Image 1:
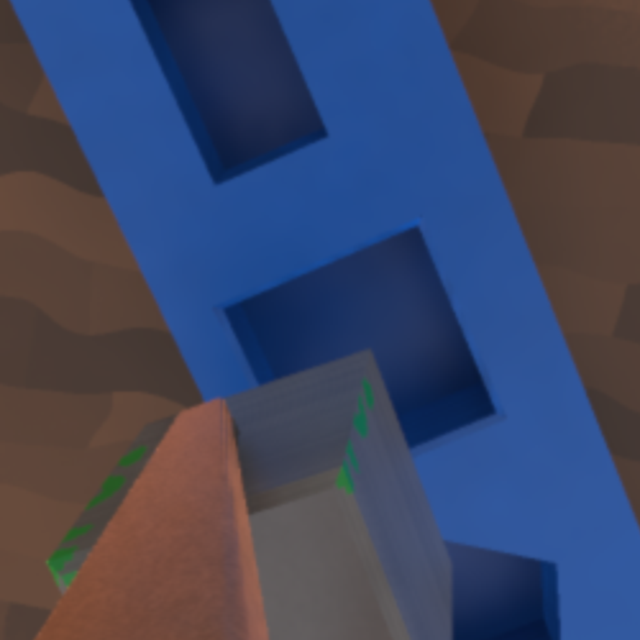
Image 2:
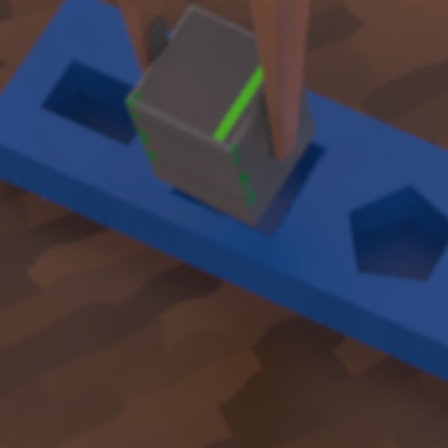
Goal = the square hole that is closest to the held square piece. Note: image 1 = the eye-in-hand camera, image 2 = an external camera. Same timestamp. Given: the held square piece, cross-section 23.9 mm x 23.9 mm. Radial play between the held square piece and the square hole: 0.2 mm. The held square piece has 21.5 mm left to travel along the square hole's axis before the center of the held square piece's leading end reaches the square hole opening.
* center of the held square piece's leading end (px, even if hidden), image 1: x=301, y=490
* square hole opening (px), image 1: x=361, y=363
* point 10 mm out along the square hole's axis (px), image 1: x=364, y=387
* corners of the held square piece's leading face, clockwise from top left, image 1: x=161, y=427, x=364, y=358, x=438, y=553, x=241, y=614
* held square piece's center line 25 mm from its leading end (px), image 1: x=266, y=602
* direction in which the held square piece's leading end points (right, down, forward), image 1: [0.07, -0.29, 0.95]
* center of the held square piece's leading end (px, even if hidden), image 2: x=236, y=156
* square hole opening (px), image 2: x=247, y=167
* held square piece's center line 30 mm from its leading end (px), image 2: x=213, y=86
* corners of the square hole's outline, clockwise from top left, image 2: x=225, y=102, x=325, y=145, x=270, y=235, x=169, y=190
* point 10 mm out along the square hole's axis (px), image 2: x=244, y=143
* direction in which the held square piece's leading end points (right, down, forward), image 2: [0.10, 0.40, 0.91]
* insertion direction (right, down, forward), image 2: [0.04, 0.46, 0.89]
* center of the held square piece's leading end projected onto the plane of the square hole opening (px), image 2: x=244, y=209
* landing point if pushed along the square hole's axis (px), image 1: x=304, y=425

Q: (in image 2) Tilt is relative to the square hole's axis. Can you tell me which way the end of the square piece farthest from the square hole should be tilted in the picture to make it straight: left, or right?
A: Right

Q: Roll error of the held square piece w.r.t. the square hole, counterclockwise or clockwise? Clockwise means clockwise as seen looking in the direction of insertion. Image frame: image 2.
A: clockwise

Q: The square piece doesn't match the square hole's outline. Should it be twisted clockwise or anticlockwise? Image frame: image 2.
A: anticlockwise

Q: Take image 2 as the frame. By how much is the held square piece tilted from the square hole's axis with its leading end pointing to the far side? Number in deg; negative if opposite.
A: 3

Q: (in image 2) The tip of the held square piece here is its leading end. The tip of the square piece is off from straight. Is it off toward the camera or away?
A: away

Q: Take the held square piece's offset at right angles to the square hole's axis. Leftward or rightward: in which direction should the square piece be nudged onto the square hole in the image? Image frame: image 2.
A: Rightward

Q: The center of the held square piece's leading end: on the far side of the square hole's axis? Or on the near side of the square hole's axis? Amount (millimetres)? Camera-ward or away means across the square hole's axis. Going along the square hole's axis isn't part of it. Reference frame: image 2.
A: near side, 10 mm

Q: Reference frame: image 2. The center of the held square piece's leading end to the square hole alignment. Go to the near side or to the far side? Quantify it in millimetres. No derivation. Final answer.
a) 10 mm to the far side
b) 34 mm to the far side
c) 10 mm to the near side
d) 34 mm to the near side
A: a

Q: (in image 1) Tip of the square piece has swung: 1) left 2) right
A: 2

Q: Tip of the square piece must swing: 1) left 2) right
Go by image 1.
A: 1
